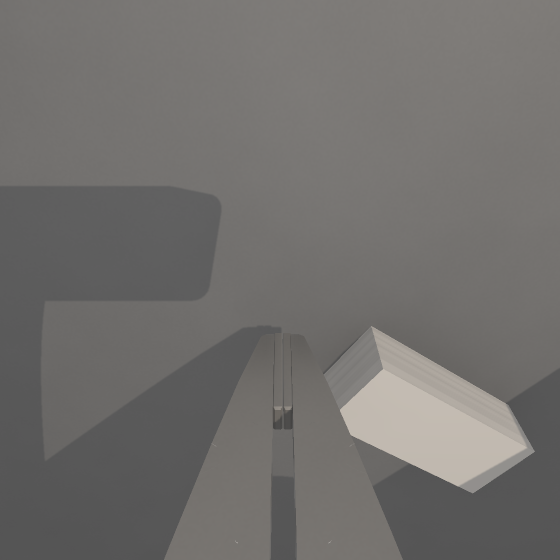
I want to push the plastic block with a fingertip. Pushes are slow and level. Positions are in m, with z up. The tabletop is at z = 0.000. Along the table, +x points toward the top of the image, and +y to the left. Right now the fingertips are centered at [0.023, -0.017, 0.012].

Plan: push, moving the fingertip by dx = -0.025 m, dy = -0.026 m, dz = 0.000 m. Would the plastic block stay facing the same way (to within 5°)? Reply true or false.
false

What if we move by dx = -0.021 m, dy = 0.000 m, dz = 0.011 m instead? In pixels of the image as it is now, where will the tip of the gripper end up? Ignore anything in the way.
[282, 426]

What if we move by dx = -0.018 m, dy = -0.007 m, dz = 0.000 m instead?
[305, 390]
